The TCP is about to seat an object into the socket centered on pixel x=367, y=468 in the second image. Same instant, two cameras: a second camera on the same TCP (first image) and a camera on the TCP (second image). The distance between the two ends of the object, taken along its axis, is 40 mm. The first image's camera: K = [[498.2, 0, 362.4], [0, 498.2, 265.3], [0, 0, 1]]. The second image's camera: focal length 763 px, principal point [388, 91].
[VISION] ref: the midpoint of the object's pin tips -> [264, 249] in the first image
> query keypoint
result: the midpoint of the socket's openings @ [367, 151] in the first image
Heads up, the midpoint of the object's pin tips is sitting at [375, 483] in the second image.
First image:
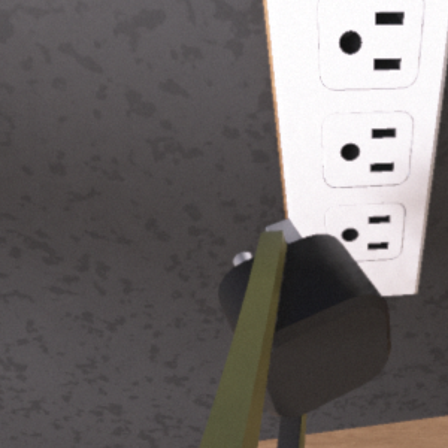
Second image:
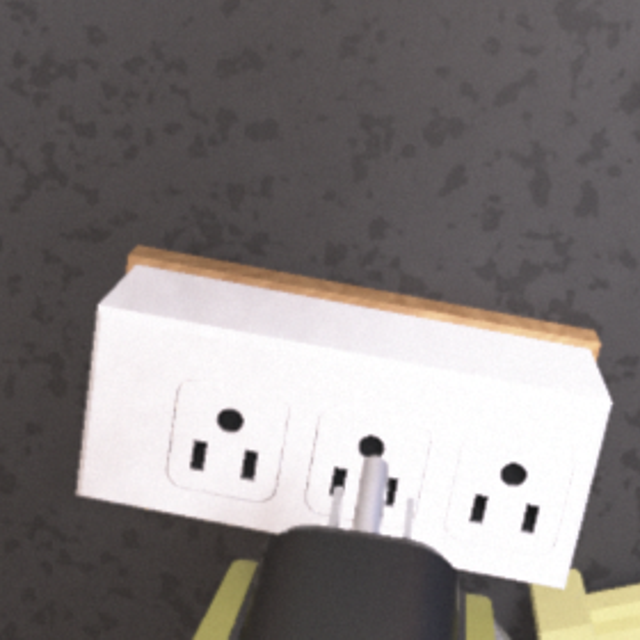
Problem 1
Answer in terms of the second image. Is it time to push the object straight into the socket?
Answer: No. Tilt the object's back end 3° right and 21° toward the camera, pivoting on its tip. Twist it 6° clockwise, as seen from its back end. Shift the object 2 mm left and 33 mm away from the camera. Then slide it straight in.
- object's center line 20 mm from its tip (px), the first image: [293, 300]
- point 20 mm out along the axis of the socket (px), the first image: [376, 183]
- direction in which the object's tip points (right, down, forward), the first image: [-0.46, -0.61, 0.65]
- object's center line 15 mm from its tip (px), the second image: [362, 573]
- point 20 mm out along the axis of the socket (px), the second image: [360, 529]
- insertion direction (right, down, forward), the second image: [0.05, -0.18, 0.98]
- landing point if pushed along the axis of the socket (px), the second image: [388, 345]
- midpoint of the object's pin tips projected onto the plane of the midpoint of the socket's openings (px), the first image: [267, 157]
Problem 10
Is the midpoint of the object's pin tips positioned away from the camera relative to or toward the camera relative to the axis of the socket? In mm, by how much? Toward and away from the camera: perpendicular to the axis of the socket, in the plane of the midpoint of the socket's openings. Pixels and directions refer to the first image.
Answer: 1 mm toward
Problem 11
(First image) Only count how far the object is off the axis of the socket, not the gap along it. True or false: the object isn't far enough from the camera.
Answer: True
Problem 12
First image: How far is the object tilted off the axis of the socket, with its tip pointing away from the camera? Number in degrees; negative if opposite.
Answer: -2
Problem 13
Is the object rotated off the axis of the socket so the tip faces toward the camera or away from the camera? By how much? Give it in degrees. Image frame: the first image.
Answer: 2° toward
